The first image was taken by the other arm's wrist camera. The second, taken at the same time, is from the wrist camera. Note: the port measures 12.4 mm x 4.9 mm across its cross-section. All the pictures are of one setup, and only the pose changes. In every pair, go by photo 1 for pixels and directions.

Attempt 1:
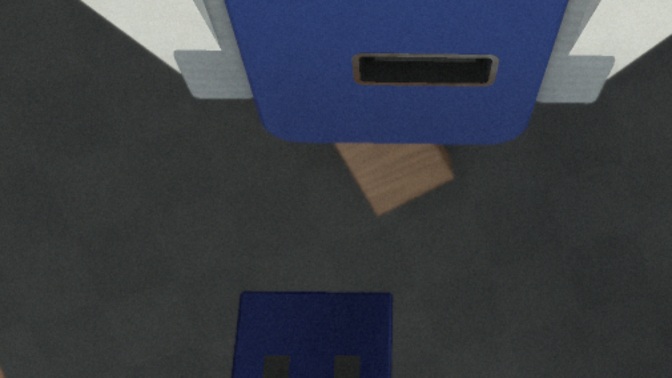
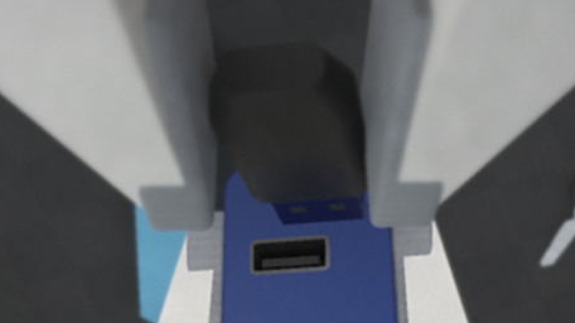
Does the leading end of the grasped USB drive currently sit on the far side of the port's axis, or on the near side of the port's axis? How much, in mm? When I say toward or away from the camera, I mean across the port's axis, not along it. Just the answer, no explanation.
0.0 mm
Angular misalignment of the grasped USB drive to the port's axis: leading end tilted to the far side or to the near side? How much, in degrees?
1 degree to the near side
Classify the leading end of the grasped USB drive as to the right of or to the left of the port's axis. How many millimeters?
8.8 mm left
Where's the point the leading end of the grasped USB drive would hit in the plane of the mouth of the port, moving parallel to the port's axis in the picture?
[332, 67]

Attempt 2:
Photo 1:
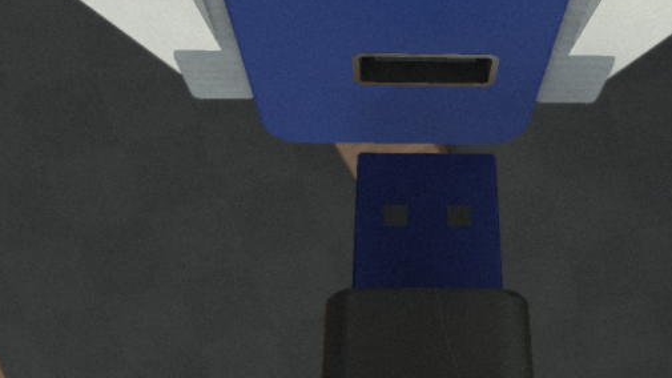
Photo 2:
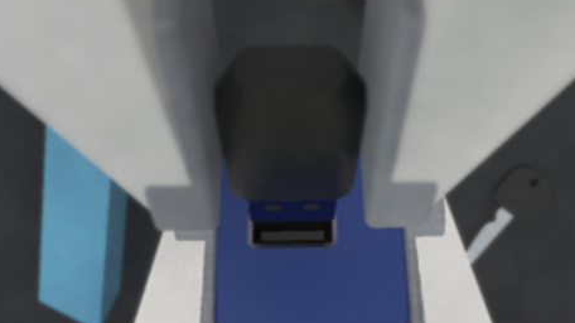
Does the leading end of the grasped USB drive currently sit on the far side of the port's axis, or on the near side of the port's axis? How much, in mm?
0.0 mm
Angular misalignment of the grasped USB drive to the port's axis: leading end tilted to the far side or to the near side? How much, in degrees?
0 degrees
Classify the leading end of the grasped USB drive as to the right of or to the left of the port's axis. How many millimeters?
0.0 mm
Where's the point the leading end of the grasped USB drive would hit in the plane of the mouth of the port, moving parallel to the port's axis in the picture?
[425, 69]

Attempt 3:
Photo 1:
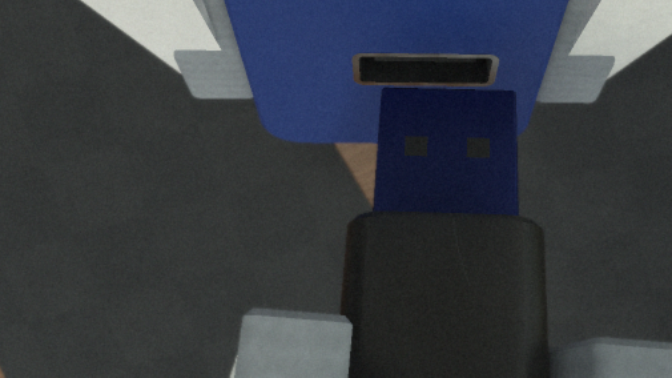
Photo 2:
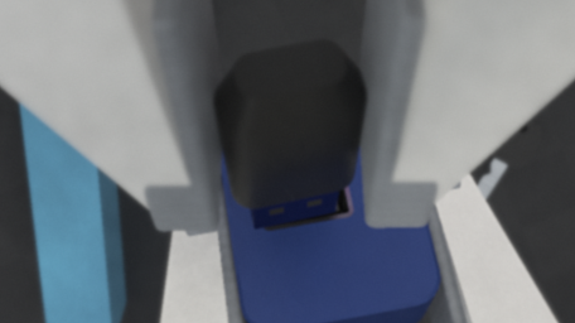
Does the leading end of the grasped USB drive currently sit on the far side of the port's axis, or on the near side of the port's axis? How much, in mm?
1.2 mm to the near side
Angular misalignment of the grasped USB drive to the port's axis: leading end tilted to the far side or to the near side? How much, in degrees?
1 degree to the near side
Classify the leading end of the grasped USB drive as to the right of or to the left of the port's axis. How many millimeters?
2.1 mm right
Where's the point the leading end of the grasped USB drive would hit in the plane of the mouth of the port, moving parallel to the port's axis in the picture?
[447, 63]

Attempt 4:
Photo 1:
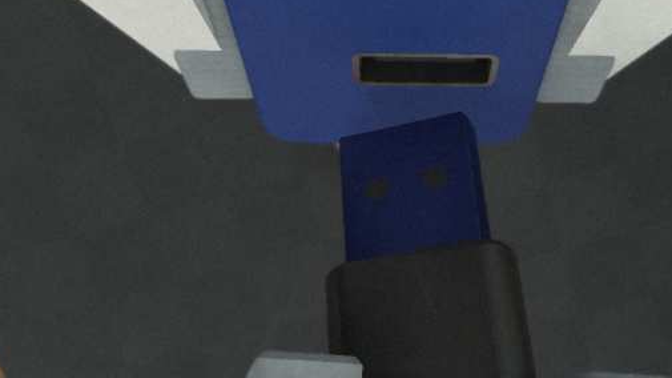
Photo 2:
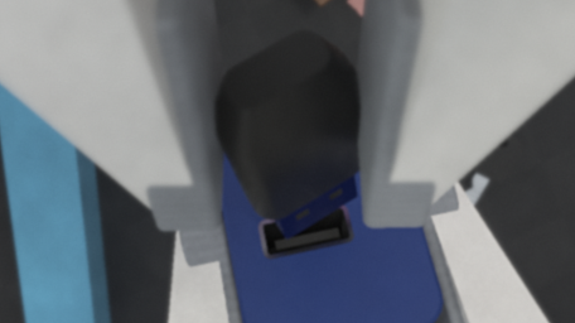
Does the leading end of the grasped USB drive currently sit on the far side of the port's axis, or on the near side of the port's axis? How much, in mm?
1.4 mm to the far side
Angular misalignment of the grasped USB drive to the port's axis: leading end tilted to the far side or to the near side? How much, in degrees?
1 degree to the near side
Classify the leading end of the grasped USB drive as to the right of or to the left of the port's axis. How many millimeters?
1.7 mm left
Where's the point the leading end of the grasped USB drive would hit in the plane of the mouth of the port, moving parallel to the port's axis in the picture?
[407, 77]
